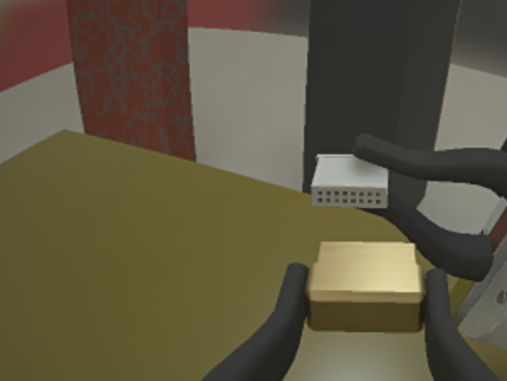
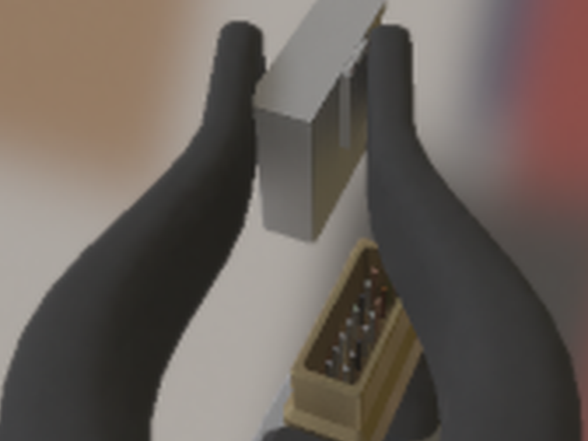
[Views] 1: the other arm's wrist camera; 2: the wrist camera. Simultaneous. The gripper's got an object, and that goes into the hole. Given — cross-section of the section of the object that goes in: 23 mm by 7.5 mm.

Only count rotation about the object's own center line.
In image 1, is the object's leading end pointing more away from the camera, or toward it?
Toward
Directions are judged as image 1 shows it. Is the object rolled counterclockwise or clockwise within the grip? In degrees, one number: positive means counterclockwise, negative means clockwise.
20
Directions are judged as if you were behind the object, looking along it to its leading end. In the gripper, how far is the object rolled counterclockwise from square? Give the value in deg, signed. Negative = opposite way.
-20
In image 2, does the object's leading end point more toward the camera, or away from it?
Away
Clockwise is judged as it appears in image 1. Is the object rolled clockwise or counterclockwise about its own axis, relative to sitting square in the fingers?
Counterclockwise
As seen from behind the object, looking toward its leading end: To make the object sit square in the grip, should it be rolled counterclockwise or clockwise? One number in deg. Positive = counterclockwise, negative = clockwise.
20
